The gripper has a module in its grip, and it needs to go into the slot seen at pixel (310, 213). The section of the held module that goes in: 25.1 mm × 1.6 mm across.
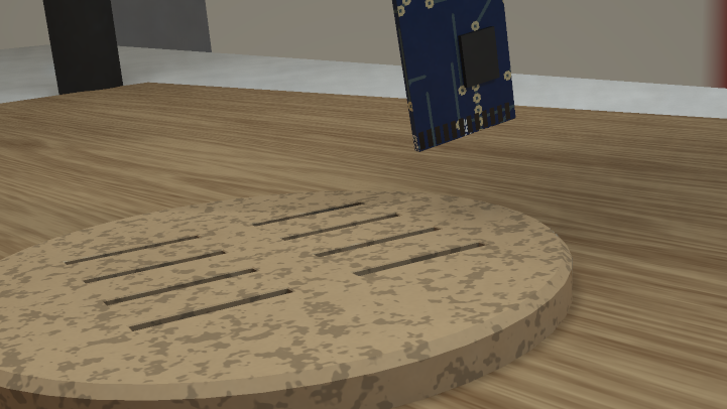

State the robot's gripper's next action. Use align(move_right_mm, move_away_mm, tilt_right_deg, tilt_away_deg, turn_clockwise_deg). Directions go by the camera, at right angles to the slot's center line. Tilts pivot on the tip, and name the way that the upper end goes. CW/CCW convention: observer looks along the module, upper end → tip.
align(-34.1, 2.3, 5, 7, 2)
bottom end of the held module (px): [466, 134]
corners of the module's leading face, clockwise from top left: [414, 151], [511, 117], [515, 118], [419, 152]
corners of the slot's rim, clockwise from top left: [250, 223], [360, 201], [366, 203], [255, 226]
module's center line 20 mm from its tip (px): [454, 38]
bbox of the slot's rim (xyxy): [250, 201, 366, 226]
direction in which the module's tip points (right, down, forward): [0.15, 0.90, 0.42]
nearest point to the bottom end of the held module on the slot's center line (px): [303, 145]
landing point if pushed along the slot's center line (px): [469, 203]
